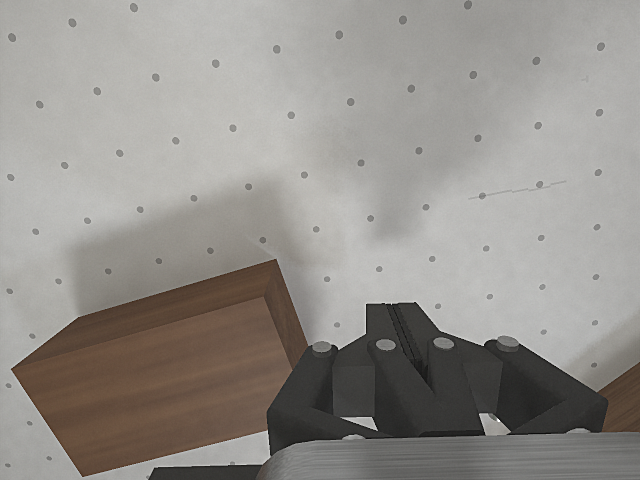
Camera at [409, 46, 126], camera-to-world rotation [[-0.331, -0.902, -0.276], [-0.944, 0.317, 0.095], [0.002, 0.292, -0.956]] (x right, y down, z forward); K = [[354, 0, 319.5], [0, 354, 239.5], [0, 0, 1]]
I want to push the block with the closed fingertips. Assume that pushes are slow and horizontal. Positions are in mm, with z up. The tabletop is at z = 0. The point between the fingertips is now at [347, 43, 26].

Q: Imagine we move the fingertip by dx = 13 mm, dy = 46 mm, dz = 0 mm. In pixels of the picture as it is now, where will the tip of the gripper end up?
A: [240, 330]

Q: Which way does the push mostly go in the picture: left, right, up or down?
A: left

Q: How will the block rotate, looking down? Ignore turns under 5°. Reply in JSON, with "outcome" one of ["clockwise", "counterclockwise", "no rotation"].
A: {"outcome": "counterclockwise"}
